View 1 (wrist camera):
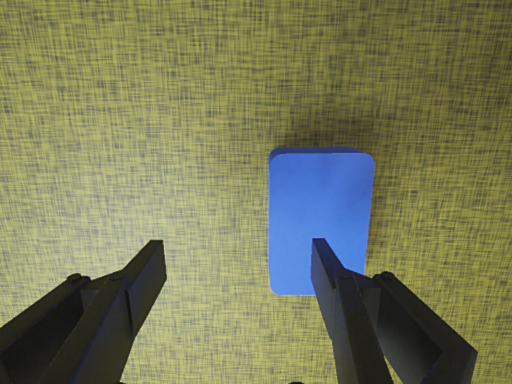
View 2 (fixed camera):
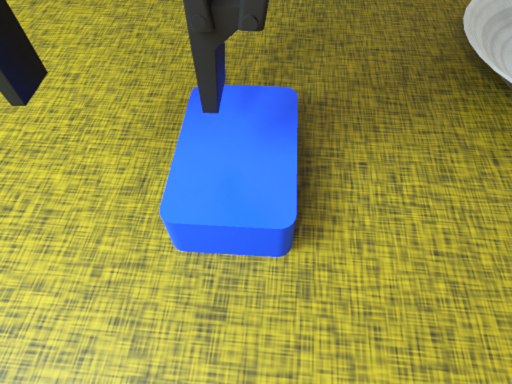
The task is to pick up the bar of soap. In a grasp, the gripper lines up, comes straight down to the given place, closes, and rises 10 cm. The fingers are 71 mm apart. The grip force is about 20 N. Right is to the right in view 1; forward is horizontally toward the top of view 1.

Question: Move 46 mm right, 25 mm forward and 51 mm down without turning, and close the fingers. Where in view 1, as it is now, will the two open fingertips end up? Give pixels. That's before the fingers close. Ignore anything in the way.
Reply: [259, 184] and [372, 183]

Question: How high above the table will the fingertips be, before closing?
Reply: 7 mm

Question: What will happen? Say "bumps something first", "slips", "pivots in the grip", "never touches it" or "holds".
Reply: holds

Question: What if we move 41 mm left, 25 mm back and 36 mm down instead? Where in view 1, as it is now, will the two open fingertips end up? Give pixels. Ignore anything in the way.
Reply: [120, 267] and [234, 266]

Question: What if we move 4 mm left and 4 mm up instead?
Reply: [155, 262] and [305, 261]
